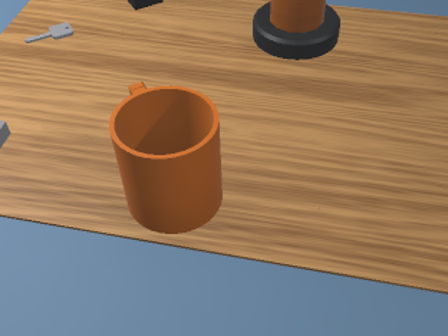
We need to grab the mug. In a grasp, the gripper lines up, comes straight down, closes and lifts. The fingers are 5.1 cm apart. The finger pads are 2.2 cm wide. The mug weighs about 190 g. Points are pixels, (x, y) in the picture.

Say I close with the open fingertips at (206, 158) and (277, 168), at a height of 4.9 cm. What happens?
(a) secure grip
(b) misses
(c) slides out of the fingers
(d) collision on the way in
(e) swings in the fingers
a
